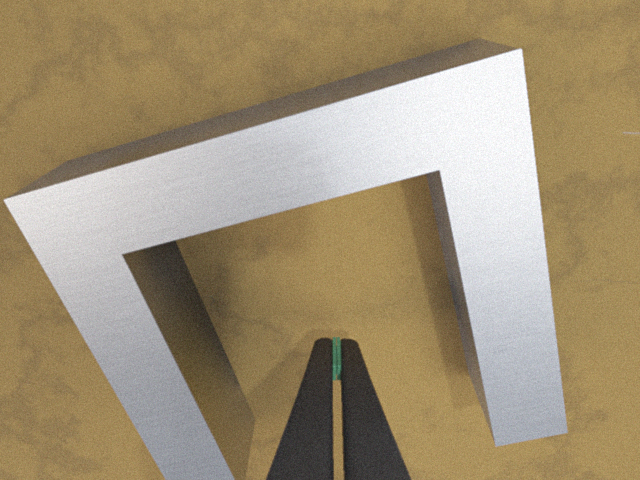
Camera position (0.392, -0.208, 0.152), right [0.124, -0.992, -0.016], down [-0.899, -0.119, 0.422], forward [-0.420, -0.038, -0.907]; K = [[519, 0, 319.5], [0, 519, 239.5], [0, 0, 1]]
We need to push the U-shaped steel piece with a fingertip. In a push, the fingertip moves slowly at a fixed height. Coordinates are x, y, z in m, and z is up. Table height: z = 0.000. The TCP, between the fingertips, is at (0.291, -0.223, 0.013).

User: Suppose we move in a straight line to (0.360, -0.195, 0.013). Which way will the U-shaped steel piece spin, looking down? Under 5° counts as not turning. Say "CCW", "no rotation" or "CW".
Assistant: no rotation
